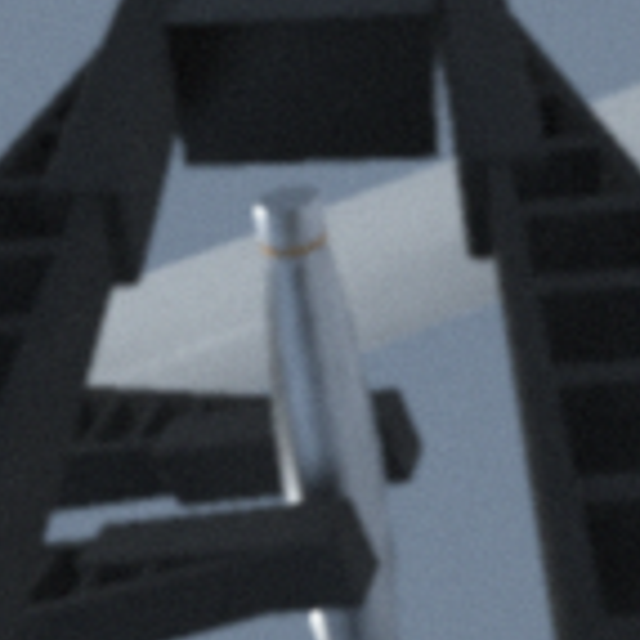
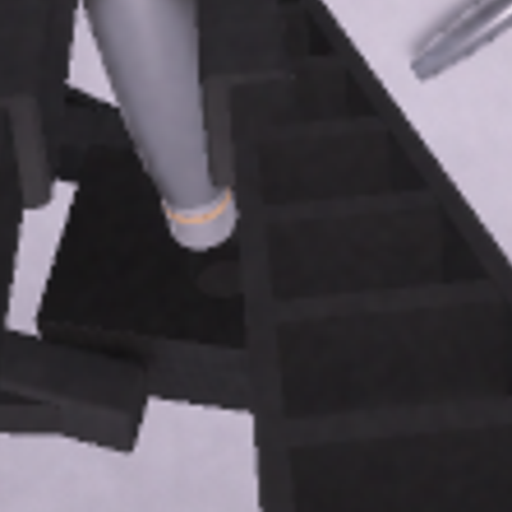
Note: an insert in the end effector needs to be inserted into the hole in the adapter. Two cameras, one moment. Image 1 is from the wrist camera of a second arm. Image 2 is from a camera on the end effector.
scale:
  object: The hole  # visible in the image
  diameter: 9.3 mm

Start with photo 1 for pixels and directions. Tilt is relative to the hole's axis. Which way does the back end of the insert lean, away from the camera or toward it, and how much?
Toward the camera, 7 degrees.

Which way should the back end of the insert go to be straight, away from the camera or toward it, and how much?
Away from the camera, 7 degrees.

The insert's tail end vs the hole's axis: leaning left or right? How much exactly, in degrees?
4° right

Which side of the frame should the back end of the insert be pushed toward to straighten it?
Left

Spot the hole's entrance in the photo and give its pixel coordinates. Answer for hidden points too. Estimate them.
[313, 71]

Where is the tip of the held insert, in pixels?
[287, 198]

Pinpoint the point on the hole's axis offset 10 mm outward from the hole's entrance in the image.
[319, 146]

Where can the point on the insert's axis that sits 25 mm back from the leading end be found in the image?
[318, 384]

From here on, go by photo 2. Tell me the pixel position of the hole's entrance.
[223, 263]

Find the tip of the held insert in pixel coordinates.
[203, 220]

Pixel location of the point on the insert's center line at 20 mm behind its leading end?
[172, 100]

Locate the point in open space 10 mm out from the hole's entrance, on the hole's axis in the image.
[218, 218]

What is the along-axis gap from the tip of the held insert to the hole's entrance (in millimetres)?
16.6

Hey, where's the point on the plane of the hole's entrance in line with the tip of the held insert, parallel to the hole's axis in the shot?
[213, 295]

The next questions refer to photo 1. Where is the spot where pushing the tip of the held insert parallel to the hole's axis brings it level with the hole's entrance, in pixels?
[274, 74]

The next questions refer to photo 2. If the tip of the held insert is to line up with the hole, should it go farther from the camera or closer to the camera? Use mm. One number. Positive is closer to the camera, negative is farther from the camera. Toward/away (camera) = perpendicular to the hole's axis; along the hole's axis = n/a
-4.2

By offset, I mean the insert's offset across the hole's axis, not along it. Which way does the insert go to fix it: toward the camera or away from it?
Away from the camera, 4.2 mm.
